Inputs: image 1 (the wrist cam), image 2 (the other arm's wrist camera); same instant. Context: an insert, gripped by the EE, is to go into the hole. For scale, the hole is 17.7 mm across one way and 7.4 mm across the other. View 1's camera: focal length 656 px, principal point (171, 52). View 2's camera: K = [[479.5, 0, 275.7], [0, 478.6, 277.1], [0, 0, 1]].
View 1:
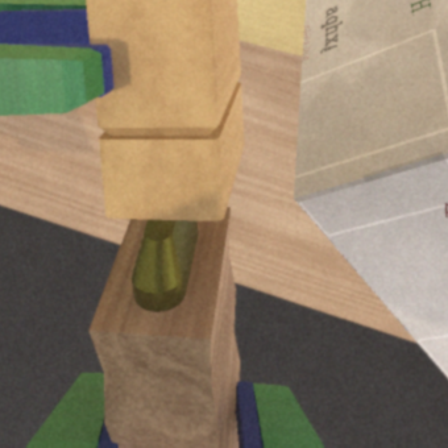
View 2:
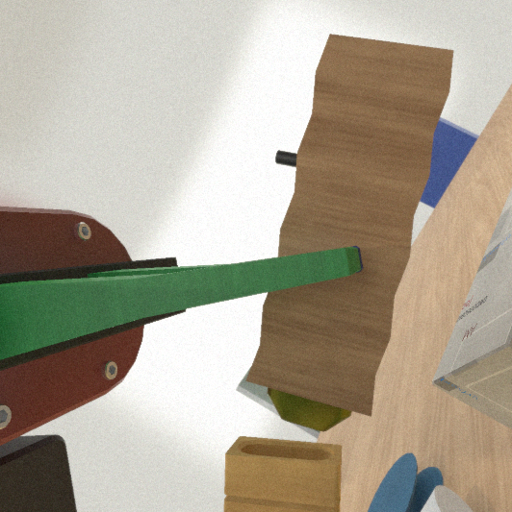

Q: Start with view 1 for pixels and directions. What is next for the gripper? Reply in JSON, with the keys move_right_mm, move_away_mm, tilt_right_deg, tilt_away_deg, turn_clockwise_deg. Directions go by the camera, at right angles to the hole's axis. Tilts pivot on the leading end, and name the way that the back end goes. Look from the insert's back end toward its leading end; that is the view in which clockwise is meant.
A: {"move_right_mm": 2.6, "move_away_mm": -4.5, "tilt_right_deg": -1, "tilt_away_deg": -12, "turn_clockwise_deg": -1}

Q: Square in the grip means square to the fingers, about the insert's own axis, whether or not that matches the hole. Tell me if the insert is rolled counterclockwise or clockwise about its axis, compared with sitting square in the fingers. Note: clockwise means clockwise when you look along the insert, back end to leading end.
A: Counterclockwise
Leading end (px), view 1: (163, 215)
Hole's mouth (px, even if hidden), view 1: (183, 175)
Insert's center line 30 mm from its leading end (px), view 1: (183, 403)
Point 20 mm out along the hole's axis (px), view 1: (194, 344)
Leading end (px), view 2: (303, 423)
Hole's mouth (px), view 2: (285, 449)
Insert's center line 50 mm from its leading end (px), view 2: (365, 159)
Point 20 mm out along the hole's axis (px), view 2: (288, 347)
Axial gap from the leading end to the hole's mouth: 6.4 mm
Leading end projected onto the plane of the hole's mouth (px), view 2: (302, 457)
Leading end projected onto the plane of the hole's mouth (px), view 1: (159, 162)
